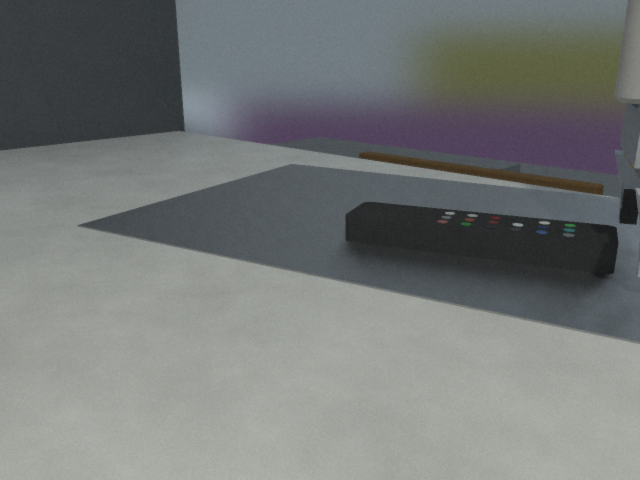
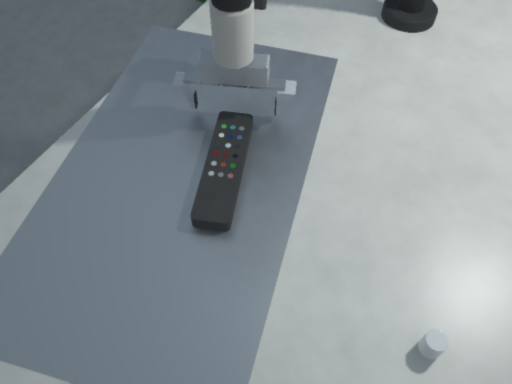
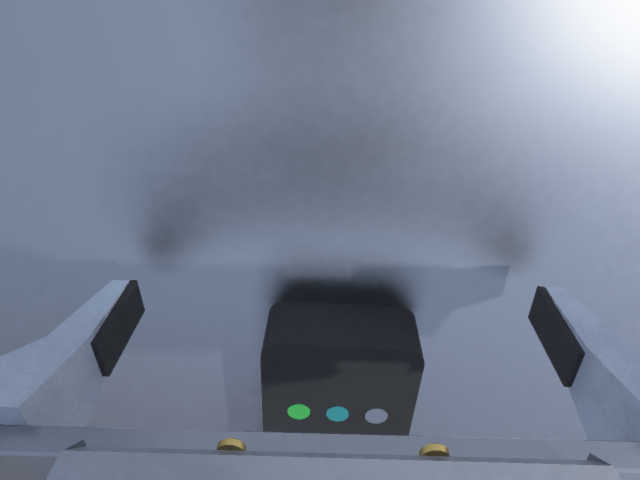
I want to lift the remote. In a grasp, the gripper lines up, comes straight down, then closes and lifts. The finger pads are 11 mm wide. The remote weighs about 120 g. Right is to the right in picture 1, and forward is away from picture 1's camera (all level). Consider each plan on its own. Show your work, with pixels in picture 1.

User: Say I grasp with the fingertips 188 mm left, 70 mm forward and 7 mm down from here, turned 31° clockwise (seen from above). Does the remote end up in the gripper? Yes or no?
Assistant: Open fingertips: (276, 239) and (388, 214)
Their height above the table: 5 mm
Way in: clear.
The fingers overlap it by 13 mm from their tips.
They only catch its edge, so the first finger pushes it aside.
Answer: No

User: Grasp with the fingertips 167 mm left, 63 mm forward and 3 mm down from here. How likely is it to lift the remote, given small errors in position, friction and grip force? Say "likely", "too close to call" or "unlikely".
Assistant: Open fingertips: (340, 246) and (383, 207)
Their height above the table: 9 mm
Way in: clear.
The fingers overlap it by 10 mm from their tips.
Width at the pads: 46 mm
Once gripped, the pads press on it head-on.
Weight: about 120 g
Center of mass: (474, 233), 79 mm horizontally from the middle of where it's gripped
The pads can hold that.
Answer: likely

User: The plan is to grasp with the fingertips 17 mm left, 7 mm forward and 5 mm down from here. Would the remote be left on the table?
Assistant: Open fingertips: (610, 278) and (599, 228)
Their height above the table: 7 mm
Way in: clear.
The fingers overlap it by 12 mm from their tips.
Width at the pads: 46 mm
Once gripped, the pads press on it head-on.
Weight: about 120 g
Center of mass: (474, 233), 83 mm horizontally from the middle of where it's gripped
The pads can hold that.
Answer: No
